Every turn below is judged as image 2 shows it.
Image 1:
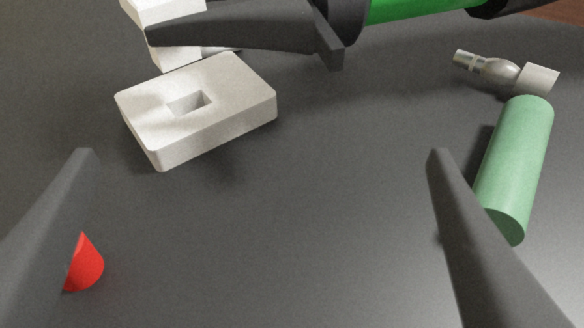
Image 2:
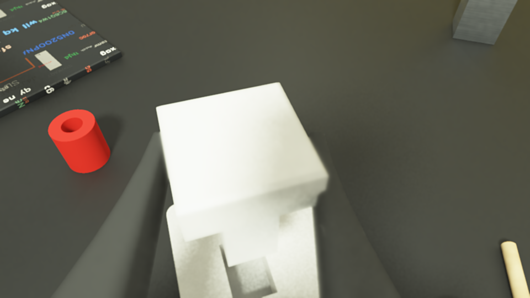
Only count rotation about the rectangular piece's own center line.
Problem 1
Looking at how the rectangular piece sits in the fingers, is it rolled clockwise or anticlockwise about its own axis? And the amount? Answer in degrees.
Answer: 18 degrees anticlockwise
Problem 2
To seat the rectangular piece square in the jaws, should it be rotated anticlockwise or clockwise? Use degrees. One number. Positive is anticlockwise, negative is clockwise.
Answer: -18
